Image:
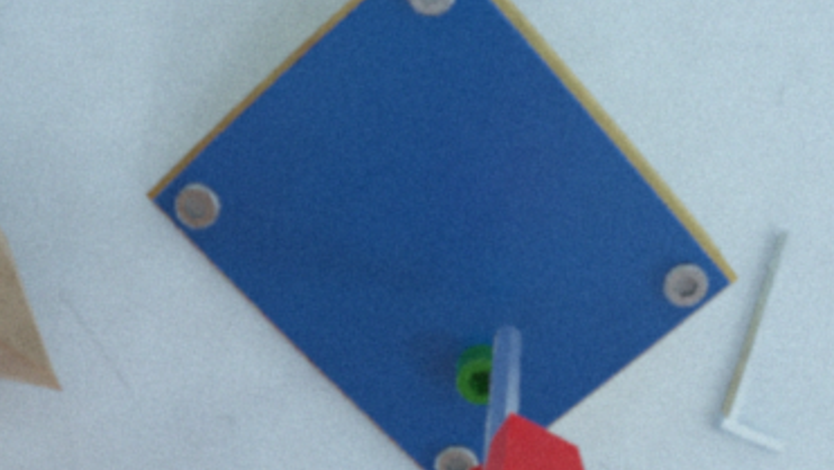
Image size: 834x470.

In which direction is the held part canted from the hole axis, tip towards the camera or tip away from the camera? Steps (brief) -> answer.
If it were straight, the held part would be seen about 24° from end-on
It's seen about 28° from end-on
Its back end leans 28 - 24 = 4° away from the camera, so its tip points towards the camera
So: towards
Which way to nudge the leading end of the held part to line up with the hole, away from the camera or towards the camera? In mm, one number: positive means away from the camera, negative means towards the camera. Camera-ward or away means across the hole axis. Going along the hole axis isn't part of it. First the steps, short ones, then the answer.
Tip at [507, 336], hole at [482, 383]
Gap along the axis ≈ 3.9 mm
Pushed straight in, it lands at [506, 325]
Its miss has a component of 56.7 px towards the camera
Scale that way ≈ 6.07 px/mm
Offset = 56.7 / 6.07 = 9.3 mm
So: 9.3
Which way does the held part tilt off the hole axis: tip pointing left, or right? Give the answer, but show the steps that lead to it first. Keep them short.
Tip at [507, 336]
20 mm back along its center line: [502, 408]
If it were straight, that would be at [512, 399]
The difference has a component of 10.5 px left
At about 7.9 px/mm, that's 10.5 / 7.9 = 1.3 mm
Its back end leans asin(1.3 / 20) = 4° that way, so its tip points right
So: right
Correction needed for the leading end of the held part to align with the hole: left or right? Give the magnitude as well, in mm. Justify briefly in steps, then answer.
Tip at [507, 336], hole at [482, 383]
Gap along the axis ≈ 3.9 mm
Pushed straight in, it lands at [506, 325]
Its miss has a component of 27.6 px right
Scale that way ≈ 6.69 px/mm
Offset = 27.6 / 6.69 = 4.1 mm
So: left, 4.1 mm
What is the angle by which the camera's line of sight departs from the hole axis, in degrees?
26°
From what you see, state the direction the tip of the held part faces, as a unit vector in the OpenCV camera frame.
[-0.01, -0.39, 0.92]
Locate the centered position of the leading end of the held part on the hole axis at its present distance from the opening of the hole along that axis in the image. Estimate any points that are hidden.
[482, 395]
